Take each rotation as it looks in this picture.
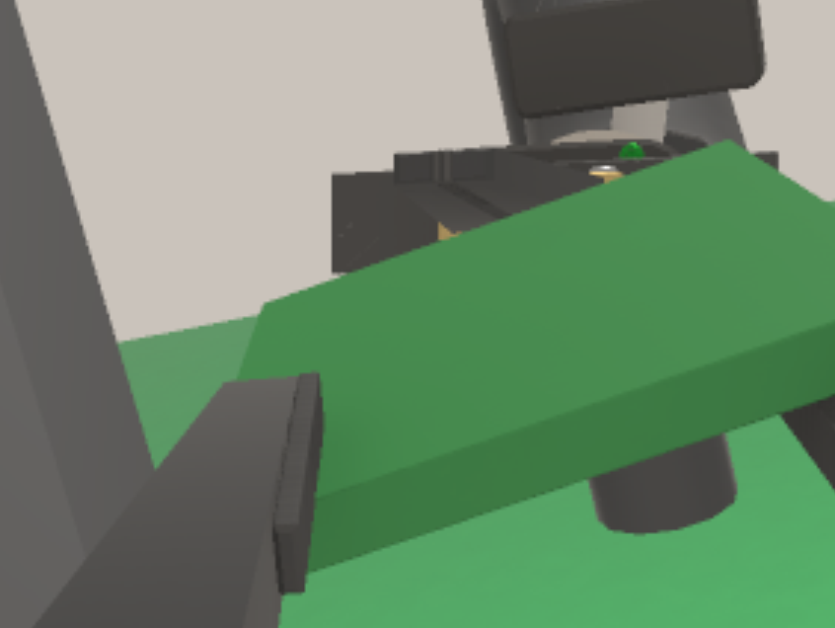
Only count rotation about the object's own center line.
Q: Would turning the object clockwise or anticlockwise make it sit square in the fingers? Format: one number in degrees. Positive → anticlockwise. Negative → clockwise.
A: -15

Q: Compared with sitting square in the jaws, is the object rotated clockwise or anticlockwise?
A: anticlockwise
